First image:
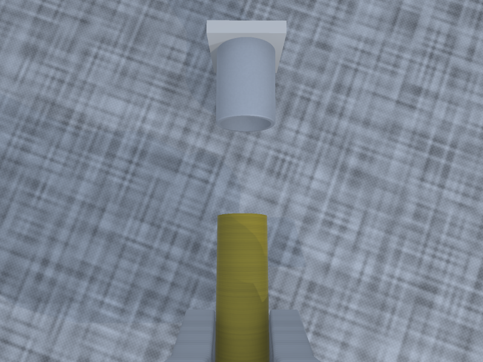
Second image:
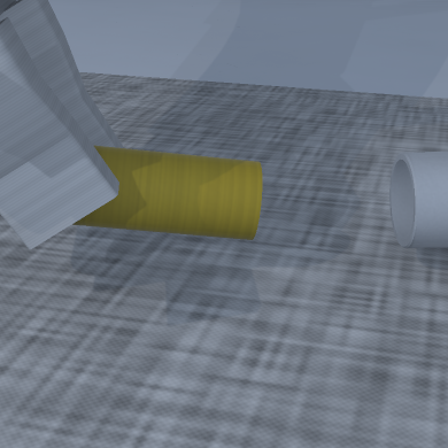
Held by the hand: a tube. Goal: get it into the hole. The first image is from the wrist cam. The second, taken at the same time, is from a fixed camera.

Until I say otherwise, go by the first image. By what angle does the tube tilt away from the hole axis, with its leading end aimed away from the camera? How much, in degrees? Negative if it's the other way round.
+6.7
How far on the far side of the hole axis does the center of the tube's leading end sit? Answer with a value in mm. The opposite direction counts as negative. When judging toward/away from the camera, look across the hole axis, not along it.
-0.1
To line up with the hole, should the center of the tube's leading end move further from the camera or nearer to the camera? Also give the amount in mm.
Further, 0.1 mm
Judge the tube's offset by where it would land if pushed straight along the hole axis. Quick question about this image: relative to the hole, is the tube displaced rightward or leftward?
It's displaced leftward.
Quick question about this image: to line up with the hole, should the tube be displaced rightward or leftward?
It should be displaced rightward.
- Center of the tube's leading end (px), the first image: (242, 216)
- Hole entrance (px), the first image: (245, 124)
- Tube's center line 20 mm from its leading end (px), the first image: (242, 271)
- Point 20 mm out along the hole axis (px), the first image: (245, 175)
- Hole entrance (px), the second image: (401, 200)
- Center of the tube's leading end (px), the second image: (255, 200)
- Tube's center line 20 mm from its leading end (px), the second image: (171, 192)
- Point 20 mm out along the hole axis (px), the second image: (320, 201)
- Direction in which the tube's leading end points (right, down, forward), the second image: [0.98, 0.10, 0.14]
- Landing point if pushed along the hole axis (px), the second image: (400, 198)
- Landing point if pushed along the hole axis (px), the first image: (242, 124)
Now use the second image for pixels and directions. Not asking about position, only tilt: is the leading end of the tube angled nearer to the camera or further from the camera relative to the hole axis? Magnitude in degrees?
Further, 2.6°
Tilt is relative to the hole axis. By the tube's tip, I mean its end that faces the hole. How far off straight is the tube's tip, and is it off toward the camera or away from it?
2.6°, away from the camera
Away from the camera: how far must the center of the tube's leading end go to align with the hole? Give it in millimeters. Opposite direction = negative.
-1.1
